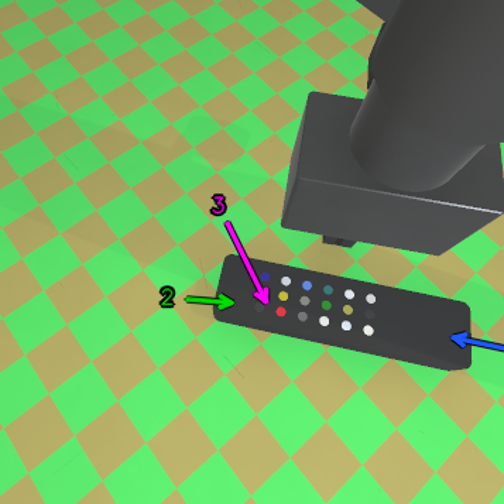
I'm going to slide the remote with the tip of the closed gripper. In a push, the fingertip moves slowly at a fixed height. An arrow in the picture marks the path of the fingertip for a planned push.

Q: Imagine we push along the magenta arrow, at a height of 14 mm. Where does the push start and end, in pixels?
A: From (227, 223) to (265, 301)

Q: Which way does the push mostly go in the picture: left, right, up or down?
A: down

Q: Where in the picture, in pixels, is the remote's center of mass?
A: (338, 311)

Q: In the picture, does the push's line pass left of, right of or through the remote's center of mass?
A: Left of it

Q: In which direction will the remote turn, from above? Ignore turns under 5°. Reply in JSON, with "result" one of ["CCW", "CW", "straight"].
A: {"result": "CCW"}
